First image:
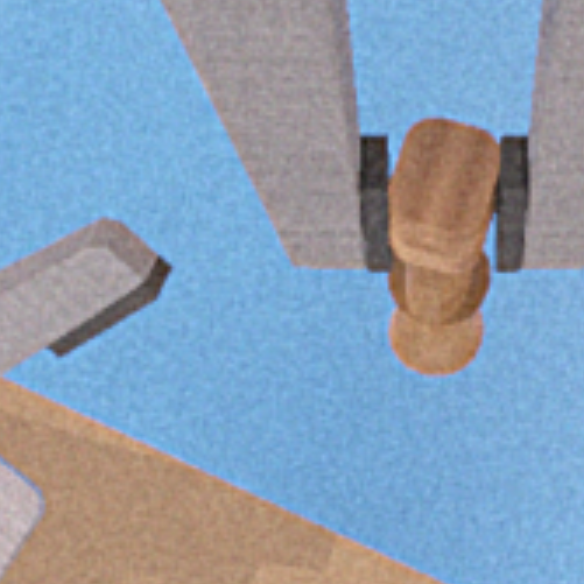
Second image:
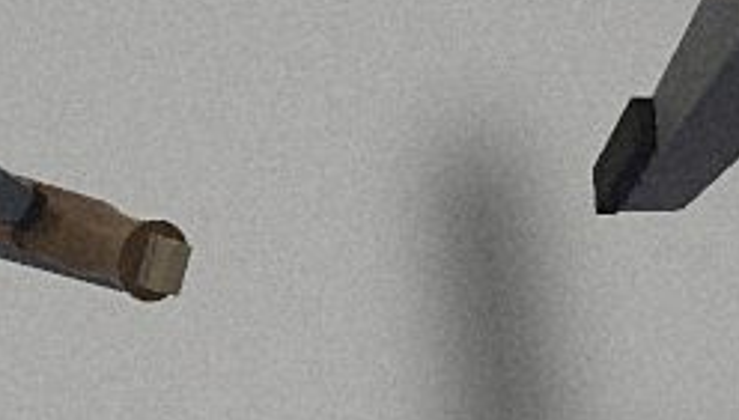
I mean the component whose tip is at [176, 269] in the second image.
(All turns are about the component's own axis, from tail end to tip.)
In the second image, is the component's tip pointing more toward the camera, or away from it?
toward
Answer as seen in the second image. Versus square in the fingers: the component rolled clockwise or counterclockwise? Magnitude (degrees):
16 degrees counterclockwise
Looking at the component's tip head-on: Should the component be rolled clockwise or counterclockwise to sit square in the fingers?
clockwise
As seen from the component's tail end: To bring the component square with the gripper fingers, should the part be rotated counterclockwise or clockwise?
counterclockwise
